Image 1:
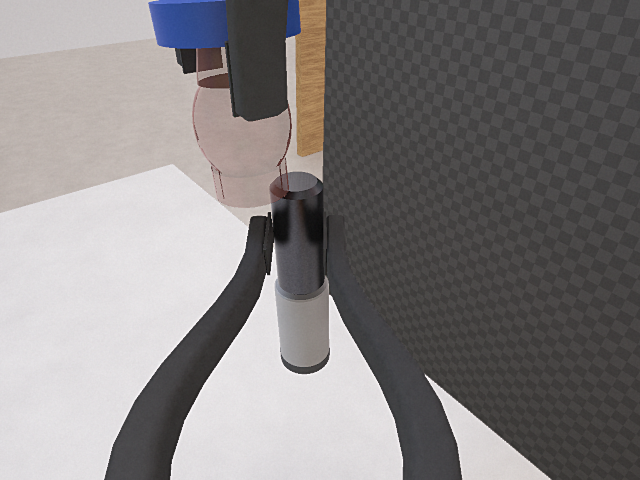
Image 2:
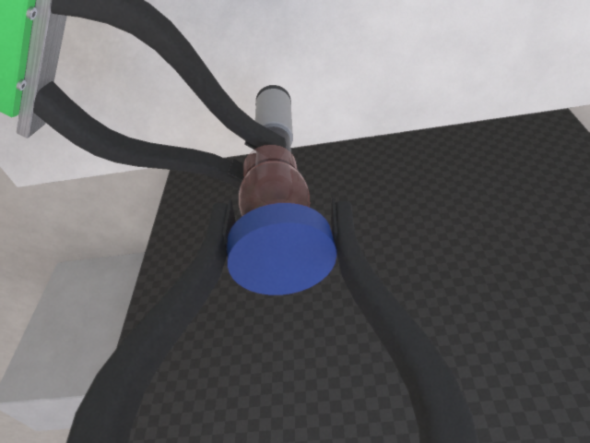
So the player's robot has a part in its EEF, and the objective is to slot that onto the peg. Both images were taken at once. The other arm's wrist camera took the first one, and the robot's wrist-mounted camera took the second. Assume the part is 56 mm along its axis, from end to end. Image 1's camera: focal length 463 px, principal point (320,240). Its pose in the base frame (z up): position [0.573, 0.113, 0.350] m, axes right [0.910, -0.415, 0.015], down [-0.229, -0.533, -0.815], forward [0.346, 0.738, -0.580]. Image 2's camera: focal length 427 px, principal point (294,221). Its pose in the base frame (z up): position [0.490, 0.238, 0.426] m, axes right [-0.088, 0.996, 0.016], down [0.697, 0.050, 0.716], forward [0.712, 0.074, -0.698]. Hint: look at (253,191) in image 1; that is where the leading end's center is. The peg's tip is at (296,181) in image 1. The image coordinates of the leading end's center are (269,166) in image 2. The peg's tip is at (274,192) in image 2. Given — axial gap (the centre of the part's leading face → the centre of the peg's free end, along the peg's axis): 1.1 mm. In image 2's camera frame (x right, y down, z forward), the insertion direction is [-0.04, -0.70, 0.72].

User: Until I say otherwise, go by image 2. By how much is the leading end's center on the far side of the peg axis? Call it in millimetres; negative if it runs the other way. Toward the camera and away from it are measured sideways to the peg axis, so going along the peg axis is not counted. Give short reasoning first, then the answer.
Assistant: Image 2: leading end at (269,166), peg at (274,192)
Image 1: leading end at (253,191), peg at (296,181)
Let g be the gap along the axis, d the offset away from image 2's camera, and s the offset to the right in image 2
s ≈ -1.9 mm
In image 2 it looks -11.5 mm out along the axis: 0.65 g + 0.76 d + 0.01 s = -11.5
In image 1 it looks -13.9 mm across the axis (right is positive): 0.92 d - 0.4 s = -13.9
Solving: g = 1.0 mm, d = -15.9 mm
=> -15.9
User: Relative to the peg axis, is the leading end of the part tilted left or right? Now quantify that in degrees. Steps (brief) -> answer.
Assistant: Leading end at (269,166)
50 mm back along its center line: (281,250)
If it were straight, that would be at (269,250)
The difference has a component of 11.6 px right
At about 2.78 px/mm, that's 11.6 / 2.78 = 4.2 mm
Its rear end leans asin(4.2 / 50) = 5° that way, so its leading end points left
=> 5° left
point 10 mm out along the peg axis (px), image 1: (294,153)
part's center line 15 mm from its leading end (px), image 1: (246,147)
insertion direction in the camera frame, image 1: [0.02, 0.82, 0.57]
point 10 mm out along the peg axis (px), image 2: (274,206)
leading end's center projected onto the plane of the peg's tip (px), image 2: (269,165)
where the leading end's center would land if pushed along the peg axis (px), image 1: (253,194)
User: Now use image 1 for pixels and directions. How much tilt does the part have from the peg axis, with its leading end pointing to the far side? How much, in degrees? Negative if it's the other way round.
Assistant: -4
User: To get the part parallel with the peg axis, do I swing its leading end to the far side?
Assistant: yes
